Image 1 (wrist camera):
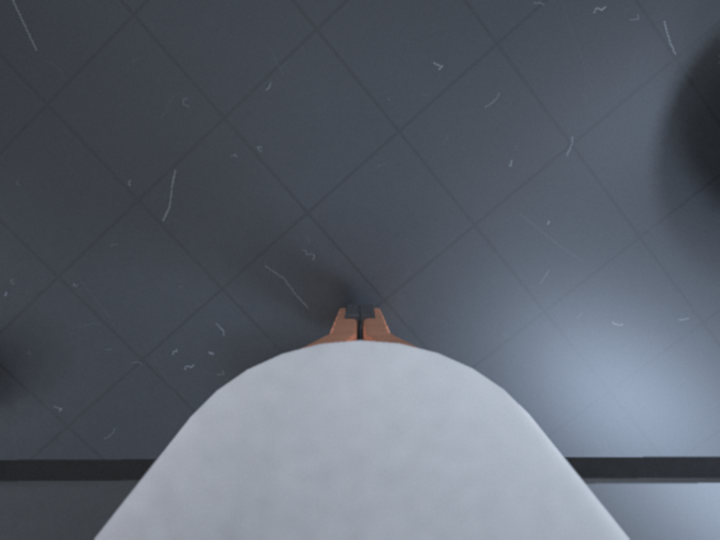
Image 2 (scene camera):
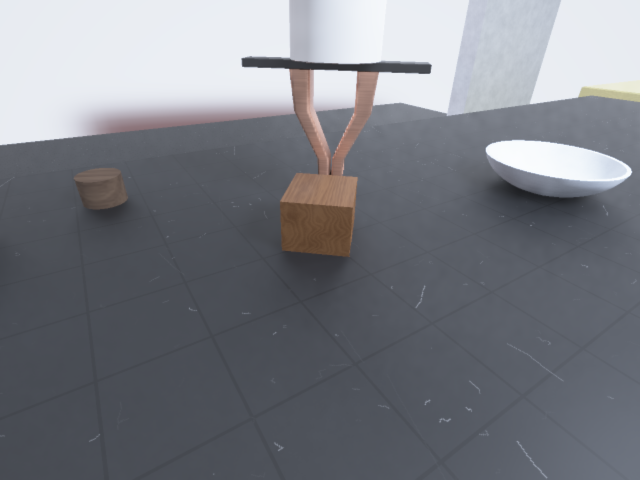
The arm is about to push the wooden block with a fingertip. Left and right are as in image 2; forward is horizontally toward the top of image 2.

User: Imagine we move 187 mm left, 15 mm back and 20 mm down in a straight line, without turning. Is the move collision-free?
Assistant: No.
